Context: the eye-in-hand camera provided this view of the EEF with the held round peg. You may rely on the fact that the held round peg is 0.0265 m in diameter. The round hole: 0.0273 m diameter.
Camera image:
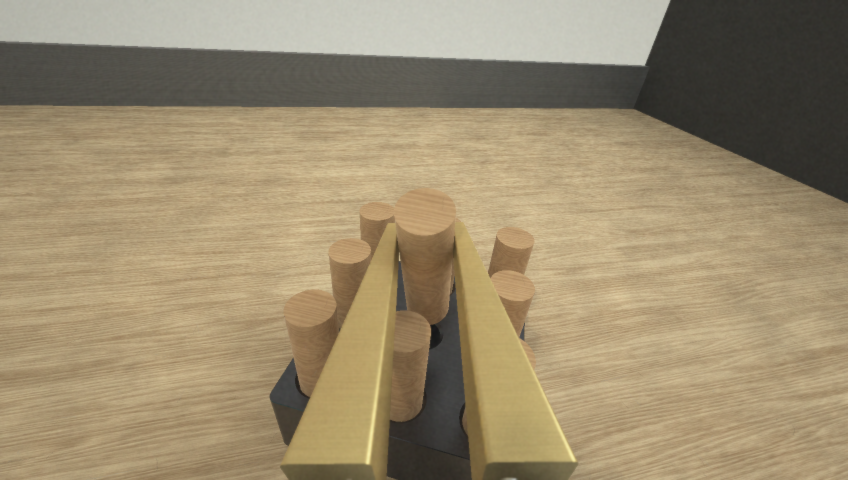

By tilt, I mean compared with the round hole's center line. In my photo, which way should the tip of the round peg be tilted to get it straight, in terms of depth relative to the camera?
Toward the camera

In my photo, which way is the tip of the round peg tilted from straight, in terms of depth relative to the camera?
Away from the camera

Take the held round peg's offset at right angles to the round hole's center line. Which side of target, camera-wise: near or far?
Near.

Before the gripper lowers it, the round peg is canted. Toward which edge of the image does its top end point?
Left

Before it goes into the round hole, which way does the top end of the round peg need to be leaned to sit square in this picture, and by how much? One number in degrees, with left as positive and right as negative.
-3.6°

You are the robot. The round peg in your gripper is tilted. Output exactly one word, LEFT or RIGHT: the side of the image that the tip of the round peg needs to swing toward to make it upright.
LEFT

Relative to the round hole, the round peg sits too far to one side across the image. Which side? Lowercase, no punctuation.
right

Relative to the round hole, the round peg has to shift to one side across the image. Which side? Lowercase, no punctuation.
left

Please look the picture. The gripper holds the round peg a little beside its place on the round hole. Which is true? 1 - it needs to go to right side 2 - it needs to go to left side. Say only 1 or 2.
2
